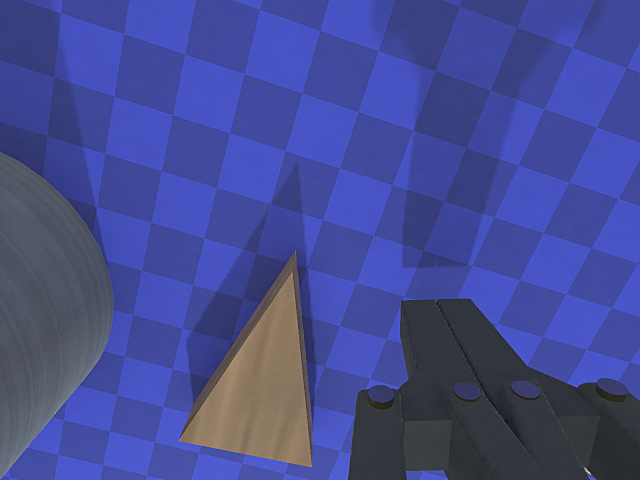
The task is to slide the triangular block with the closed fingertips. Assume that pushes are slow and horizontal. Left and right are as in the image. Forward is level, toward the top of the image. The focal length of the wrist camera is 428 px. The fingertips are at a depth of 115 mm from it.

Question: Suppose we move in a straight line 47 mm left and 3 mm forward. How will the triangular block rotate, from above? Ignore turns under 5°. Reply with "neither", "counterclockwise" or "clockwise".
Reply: counterclockwise

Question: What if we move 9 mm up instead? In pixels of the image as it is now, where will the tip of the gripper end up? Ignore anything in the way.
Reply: (444, 336)

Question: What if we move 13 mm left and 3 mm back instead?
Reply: (385, 328)

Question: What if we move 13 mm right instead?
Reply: (483, 317)
